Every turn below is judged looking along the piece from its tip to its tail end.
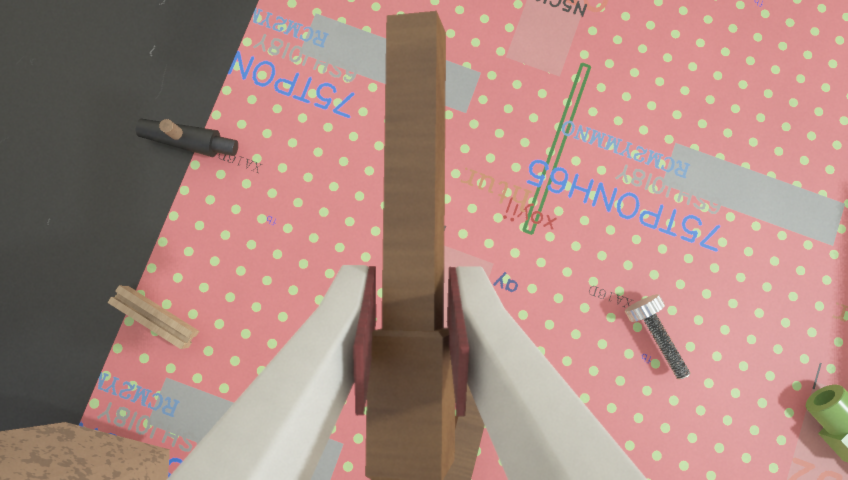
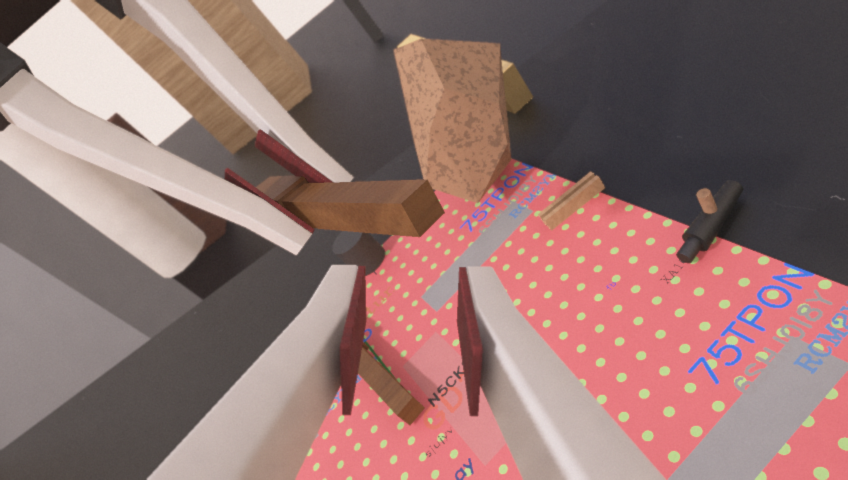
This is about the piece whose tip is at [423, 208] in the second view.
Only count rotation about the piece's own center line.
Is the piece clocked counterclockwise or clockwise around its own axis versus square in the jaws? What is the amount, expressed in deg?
Clockwise, 14°

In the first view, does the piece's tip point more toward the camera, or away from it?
Away
